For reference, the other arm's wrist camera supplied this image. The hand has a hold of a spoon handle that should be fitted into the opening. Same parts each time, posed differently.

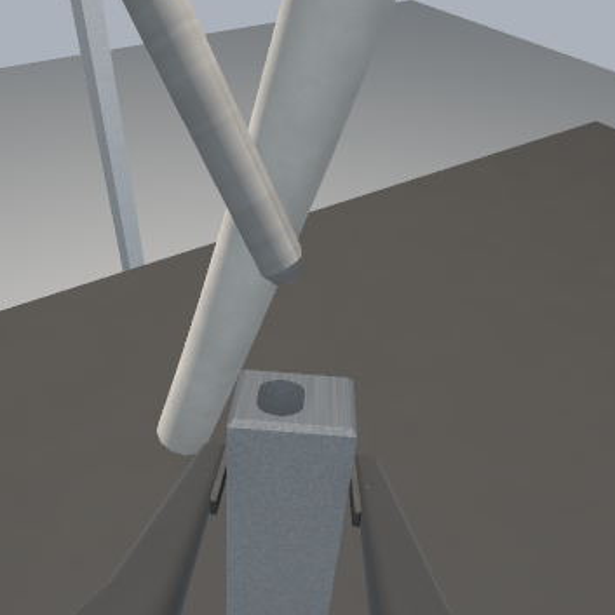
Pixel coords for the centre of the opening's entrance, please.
(280, 397)
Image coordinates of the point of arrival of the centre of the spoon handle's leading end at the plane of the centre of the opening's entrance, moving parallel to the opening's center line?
(281, 384)

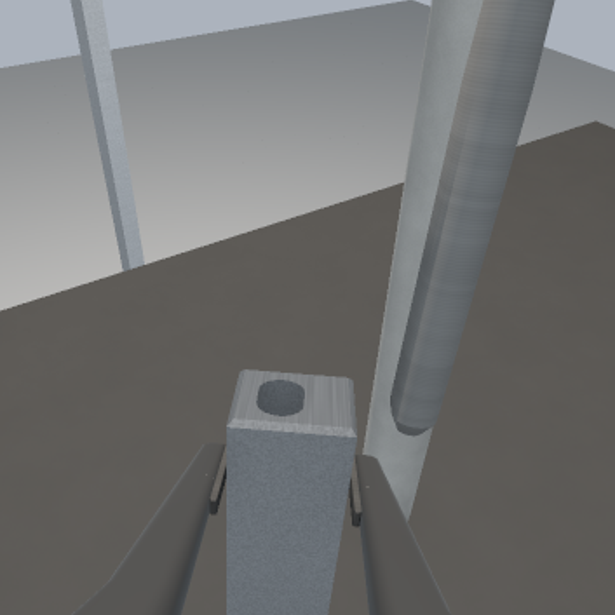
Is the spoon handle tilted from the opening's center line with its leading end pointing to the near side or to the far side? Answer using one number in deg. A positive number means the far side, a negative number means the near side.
0
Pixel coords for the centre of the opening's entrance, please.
(280, 397)
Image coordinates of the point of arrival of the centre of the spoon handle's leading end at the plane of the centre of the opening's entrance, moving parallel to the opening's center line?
(406, 433)

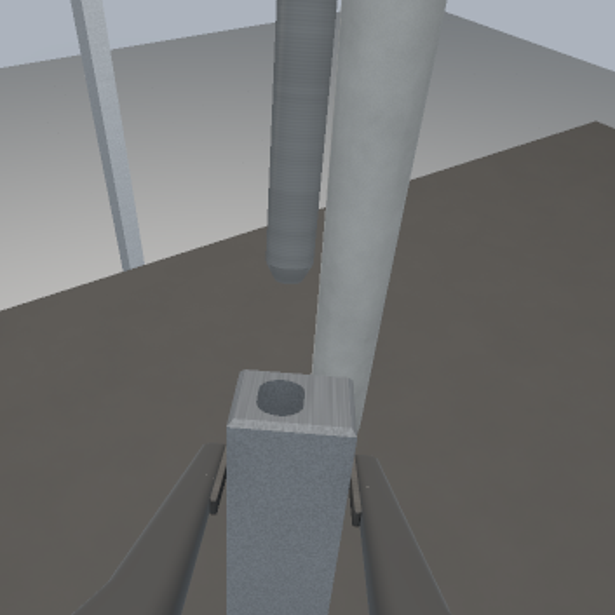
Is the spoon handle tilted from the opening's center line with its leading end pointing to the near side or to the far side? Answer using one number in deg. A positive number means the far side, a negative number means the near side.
0
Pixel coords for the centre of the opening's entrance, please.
(280, 397)
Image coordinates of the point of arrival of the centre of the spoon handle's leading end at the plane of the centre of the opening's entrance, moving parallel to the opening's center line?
(280, 397)

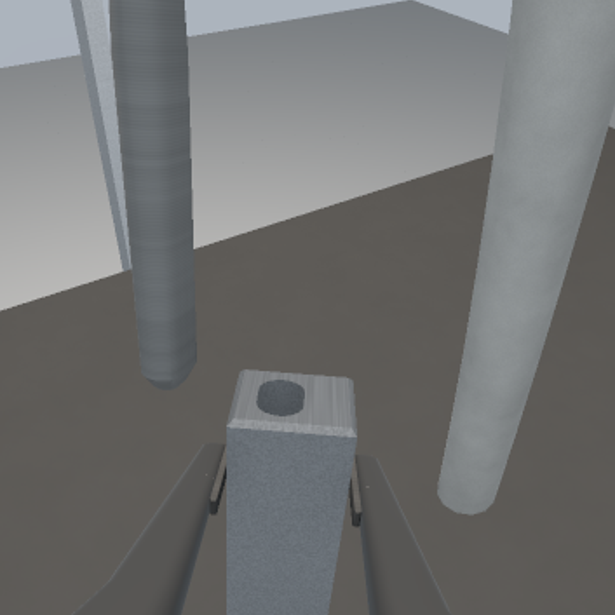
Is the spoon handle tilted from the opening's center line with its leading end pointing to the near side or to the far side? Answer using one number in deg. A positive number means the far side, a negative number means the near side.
0
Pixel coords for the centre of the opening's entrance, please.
(280, 397)
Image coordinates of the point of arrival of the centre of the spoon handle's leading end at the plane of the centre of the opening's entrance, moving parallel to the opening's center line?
(171, 393)

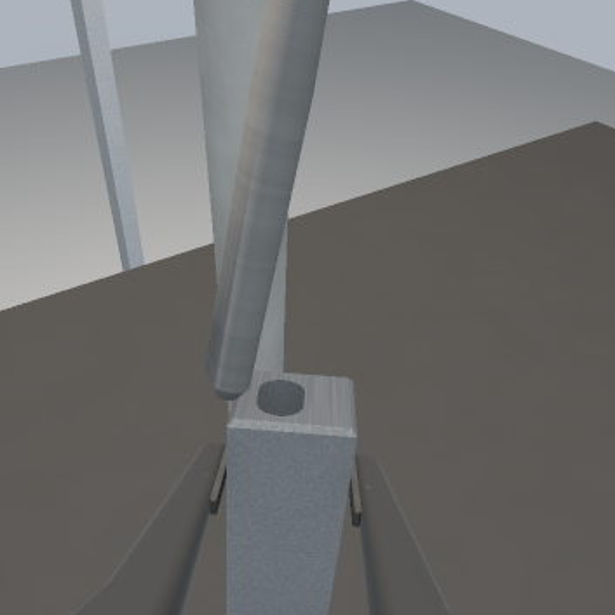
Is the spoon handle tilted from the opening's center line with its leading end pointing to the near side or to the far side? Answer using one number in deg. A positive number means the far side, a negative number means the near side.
0
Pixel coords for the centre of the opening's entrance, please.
(280, 397)
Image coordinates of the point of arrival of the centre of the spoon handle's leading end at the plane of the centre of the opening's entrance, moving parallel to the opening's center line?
(224, 392)

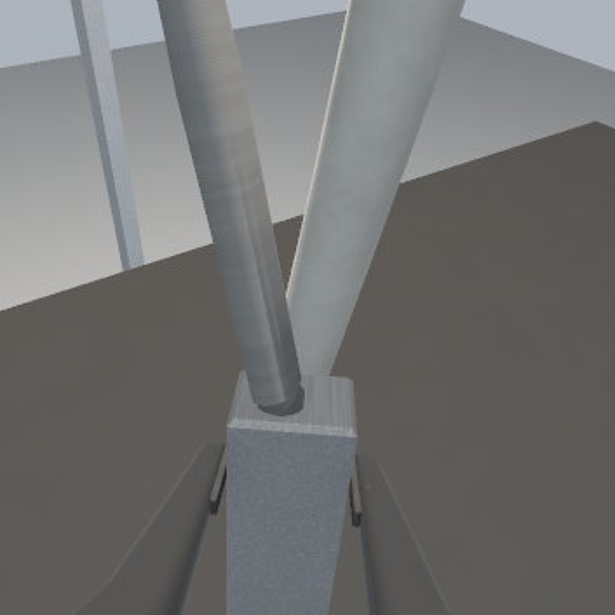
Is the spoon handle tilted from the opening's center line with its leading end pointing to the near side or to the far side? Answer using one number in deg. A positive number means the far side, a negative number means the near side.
-2
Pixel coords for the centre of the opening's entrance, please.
(280, 397)
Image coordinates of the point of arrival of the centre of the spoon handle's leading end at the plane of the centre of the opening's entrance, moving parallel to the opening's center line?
(280, 407)

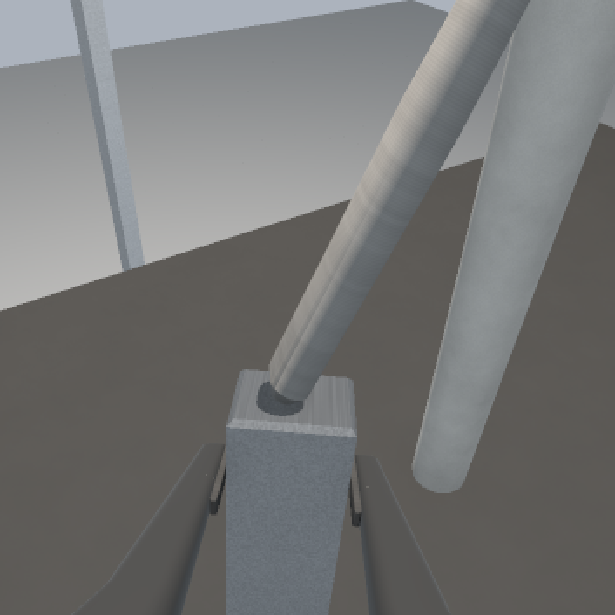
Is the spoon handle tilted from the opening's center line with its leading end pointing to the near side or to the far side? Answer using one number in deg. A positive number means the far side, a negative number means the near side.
5
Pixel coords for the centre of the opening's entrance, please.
(280, 397)
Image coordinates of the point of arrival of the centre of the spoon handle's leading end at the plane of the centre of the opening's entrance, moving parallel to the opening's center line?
(281, 397)

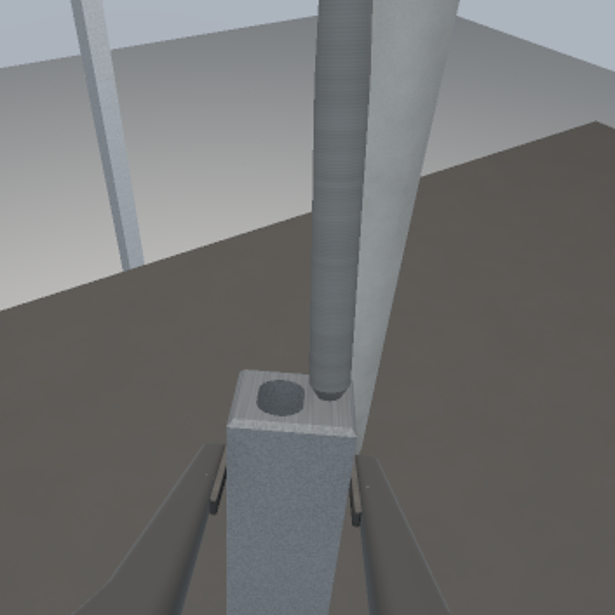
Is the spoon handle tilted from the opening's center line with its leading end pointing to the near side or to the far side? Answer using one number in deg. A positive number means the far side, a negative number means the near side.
0
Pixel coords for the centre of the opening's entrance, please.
(280, 397)
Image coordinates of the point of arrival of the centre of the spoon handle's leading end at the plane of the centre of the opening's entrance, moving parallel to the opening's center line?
(328, 395)
